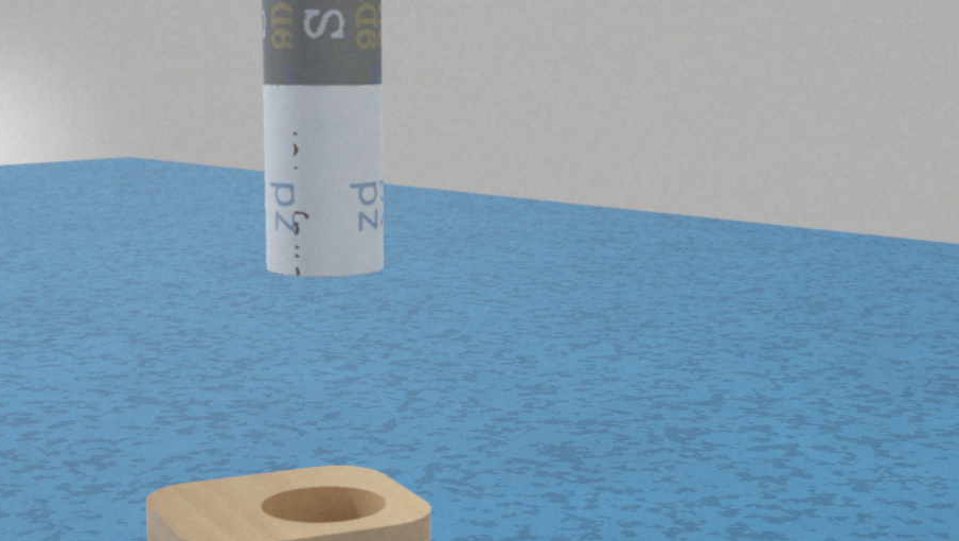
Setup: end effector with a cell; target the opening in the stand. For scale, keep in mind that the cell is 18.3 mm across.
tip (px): (325, 269)
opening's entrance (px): (323, 503)
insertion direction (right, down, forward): [0.00, 0.99, 0.16]
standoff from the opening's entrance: 38.1 mm
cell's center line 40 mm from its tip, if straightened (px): (321, 12)
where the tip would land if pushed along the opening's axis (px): (328, 503)
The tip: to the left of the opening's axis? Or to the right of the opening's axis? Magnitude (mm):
right, 0.8 mm
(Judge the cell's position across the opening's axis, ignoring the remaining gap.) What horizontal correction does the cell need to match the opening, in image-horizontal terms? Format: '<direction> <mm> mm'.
left 0.8 mm
